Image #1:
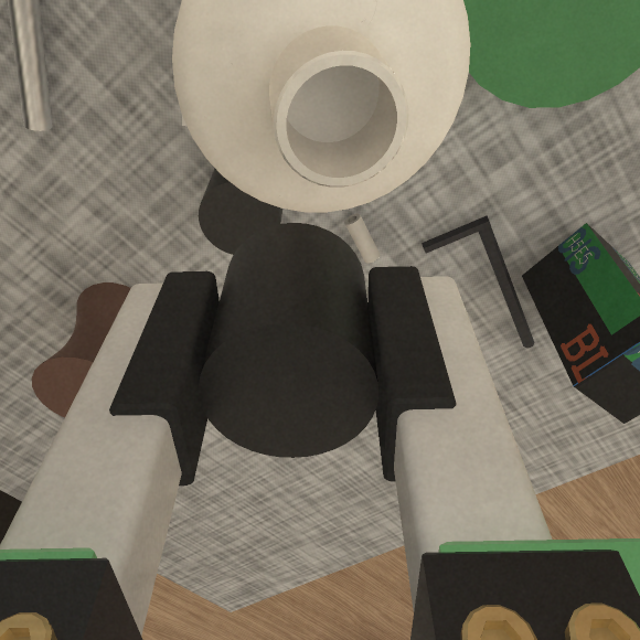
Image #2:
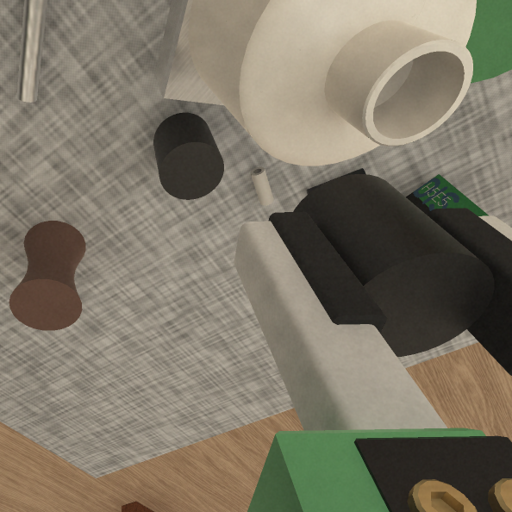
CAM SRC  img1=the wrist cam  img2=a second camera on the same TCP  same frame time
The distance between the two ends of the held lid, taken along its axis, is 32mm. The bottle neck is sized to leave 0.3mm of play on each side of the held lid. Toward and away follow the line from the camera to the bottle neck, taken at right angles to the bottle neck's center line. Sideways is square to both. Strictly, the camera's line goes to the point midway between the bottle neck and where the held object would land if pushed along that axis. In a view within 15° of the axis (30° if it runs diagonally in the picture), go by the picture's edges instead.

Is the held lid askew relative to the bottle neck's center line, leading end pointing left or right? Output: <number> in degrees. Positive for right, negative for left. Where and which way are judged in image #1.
+5

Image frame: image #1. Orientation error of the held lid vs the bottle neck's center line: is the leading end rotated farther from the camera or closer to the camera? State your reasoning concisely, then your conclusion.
Leading end at (295, 285)
30 mm back along its center line: (289, 389)
If it were straight, that would be at (311, 399)
The difference has a component of 12.9 px closer to the camera
At about 4.6 px/mm, that's 12.9 / 4.6 = 2.8 mm
Its back end leans asin(2.8 / 30) = 5° that way, so its leading end points farther from the camera
Answer: Farther

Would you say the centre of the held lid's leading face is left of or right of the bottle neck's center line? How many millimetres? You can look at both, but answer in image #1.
14.3 mm left

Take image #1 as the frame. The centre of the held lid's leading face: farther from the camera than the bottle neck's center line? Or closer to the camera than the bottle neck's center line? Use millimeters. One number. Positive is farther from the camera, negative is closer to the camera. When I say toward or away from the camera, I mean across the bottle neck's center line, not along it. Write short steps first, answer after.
Image #1: leading end at (295, 285), bottle neck at (342, 125)
Image #2: leading end at (341, 222), bottle neck at (417, 97)
Let g be the gap along the axis, d the offset away from image #1's camera, and s the offset to the right in image #1
s ≈ -14.3 mm
In image #1 it looks 23.4 mm out along the axis: 0.37 g + 0.91 d + 0.18 s = 23.4
In image #2 it looks 5.6 mm out along the axis: 0.7 g + 0.41 d + 0.58 s = 5.6
Solving: g = 4.1 mm, d = 26.9 mm
Answer: +26.9
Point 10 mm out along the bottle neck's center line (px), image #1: (351, 148)
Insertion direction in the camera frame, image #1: [-0.11, -0.64, 0.76]
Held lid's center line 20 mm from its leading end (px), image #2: (383, 272)
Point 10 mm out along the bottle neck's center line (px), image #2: (451, 116)
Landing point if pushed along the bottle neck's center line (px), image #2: (332, 213)
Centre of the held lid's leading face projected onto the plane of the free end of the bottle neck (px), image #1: (294, 272)
